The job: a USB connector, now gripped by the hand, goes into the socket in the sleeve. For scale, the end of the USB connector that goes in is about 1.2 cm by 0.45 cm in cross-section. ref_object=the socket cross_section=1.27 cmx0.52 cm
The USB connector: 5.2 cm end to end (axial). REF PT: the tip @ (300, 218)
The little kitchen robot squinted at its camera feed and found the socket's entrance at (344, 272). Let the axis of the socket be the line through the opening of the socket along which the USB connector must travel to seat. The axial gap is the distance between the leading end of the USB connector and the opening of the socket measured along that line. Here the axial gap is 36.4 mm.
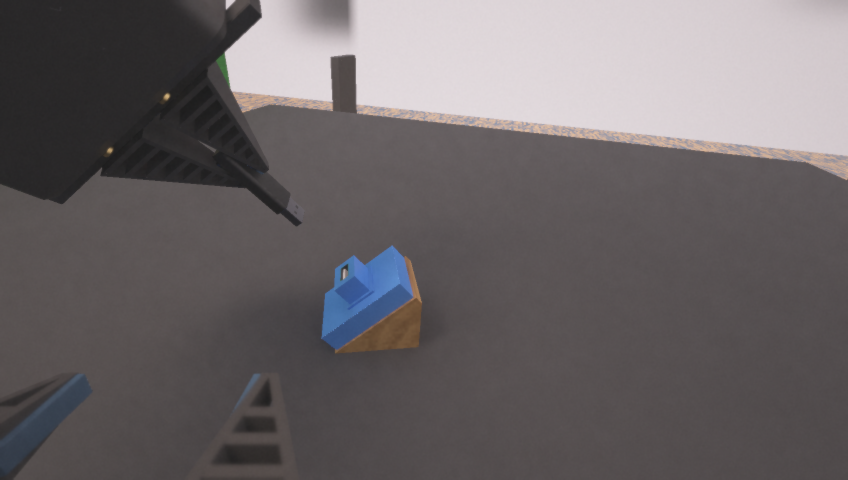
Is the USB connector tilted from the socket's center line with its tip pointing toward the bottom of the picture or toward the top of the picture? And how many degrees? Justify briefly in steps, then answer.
Tip at (300, 218)
30 mm back along its center line: (257, 180)
If it were straight, that would be at (258, 178)
The difference has a component of 2.1 px toward the bottom of the picture
At about 2.01 px/mm, that's 2.1 / 2.01 = 1.0 mm
Its rear end leans asin(1.0 / 30) = 2° that way, so its tip points toward the top of the picture
=> up, 2 deg

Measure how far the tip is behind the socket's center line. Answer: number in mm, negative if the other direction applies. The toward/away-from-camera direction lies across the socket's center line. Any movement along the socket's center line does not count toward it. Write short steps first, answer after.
Tip at (300, 218), socket at (344, 272)
Gap along the axis ≈ 36.4 mm
Pushed straight in, it lands at (345, 261)
Its miss has a component of 7.2 px away from the viewer
Scale that way ≈ 0.7 px/mm
Offset = 7.2 / 0.7 = 10.3 mm
=> 10.3

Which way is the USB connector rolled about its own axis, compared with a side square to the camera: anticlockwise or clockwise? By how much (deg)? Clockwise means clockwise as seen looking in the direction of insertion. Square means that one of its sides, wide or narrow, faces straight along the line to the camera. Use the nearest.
clockwise, 30 deg

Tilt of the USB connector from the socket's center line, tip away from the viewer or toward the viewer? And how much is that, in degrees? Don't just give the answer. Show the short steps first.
If it were straight, the USB connector would be seen about 75° from end-on
It's seen about 69° from end-on
Its rear end leans 75 - 69 = 6° toward the viewer, so its tip points away from the viewer
=> away, 6 deg

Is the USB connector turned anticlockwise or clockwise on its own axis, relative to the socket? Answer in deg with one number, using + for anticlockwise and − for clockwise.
-7
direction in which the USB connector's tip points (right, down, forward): [0.54, 0.61, 0.58]
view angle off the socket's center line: 66 deg
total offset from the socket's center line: 11.4 mm
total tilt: 6 deg
